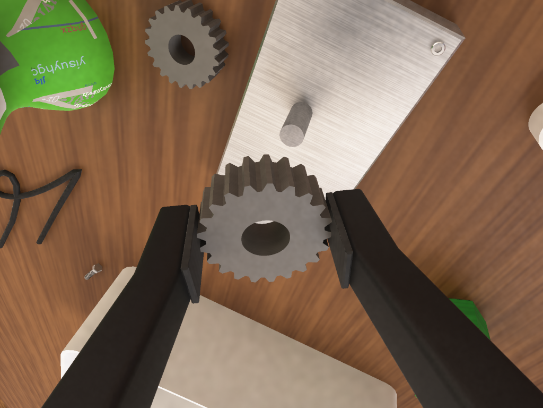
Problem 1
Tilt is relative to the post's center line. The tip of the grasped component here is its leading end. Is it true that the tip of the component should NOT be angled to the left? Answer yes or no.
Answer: yes

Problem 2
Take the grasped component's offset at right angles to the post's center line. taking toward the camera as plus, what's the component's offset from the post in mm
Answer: +1 mm

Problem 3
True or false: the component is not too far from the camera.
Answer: True

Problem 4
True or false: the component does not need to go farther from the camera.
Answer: False

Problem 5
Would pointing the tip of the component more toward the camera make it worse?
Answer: No
